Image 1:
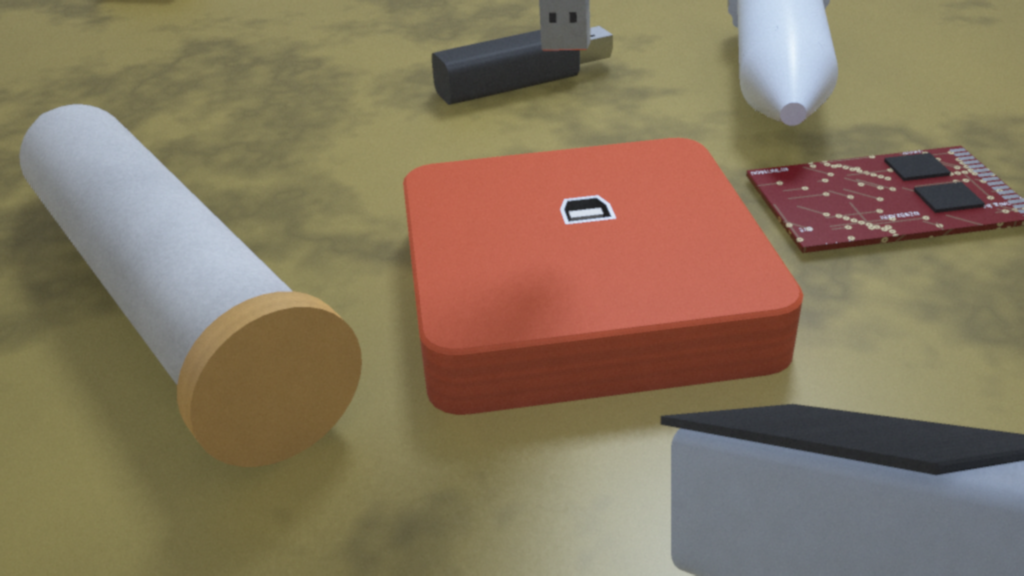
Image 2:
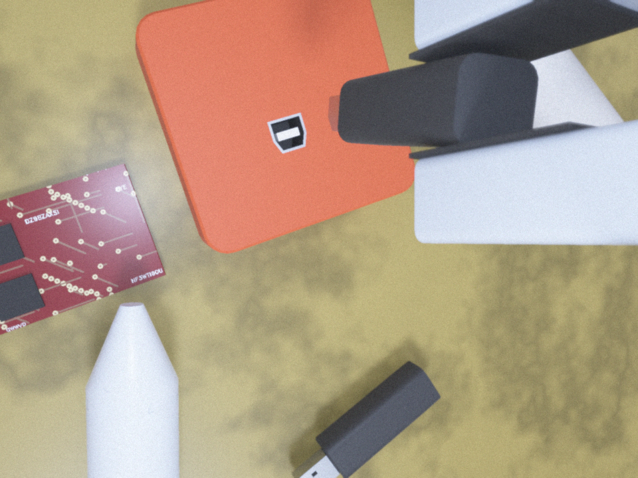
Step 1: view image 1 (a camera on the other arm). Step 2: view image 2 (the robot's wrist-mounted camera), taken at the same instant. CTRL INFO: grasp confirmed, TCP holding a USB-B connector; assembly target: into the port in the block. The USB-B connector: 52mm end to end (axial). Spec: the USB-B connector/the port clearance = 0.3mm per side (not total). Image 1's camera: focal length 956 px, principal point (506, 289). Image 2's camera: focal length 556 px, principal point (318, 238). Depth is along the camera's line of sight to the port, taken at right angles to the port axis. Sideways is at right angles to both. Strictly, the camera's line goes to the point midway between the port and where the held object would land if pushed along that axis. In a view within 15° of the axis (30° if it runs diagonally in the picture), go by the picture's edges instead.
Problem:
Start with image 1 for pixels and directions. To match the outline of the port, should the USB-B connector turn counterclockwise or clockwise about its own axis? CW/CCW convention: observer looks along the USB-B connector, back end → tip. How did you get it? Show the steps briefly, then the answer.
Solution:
Across its tip, its midline runs from (545, 44) to (590, 44)
Matched to the port, that would run from (545, 47) to (589, 42)
So it's rolled about 20° clockwise
Answer: Counterclockwise

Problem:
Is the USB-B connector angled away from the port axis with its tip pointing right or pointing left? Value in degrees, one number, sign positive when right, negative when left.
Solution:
2

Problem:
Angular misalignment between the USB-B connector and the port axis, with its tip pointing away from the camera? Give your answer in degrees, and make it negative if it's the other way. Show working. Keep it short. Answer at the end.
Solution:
If it were straight, the USB-B connector would be seen about 68° from end-on
It's seen about 74° from end-on
Its back end leans 74 - 68 = 6° away from the camera, so its tip points towards the camera
Answer: -6

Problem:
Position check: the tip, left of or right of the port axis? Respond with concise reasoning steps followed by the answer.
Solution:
Tip at (567, 44), port at (585, 209)
Gap along the axis ≈ 34.3 mm
Pushed straight in, it lands at (569, 210)
Its miss has a component of 17.0 px left
Scale that way ≈ 5.07 px/mm
Offset = 17.0 / 5.07 = 3.4 mm
Answer: Left

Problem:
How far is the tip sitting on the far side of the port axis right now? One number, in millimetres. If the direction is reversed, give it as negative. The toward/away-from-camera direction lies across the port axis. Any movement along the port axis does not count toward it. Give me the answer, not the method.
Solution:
-0.4

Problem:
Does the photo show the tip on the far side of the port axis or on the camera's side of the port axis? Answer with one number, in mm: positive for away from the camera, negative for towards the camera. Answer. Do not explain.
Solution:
-0.4
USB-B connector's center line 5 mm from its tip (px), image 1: (566, 16)
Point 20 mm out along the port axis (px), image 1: (586, 116)
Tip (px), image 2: (344, 115)
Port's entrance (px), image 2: (289, 133)
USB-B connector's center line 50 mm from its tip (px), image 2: (488, 103)
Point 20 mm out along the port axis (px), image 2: (310, 125)
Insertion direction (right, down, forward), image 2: [-0.32, -0.08, 0.95]
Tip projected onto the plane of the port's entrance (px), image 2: (300, 131)

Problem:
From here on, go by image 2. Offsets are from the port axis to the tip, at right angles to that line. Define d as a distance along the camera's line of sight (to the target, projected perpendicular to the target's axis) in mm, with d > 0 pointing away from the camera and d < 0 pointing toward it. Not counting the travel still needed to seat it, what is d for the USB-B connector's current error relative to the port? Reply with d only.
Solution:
3.3
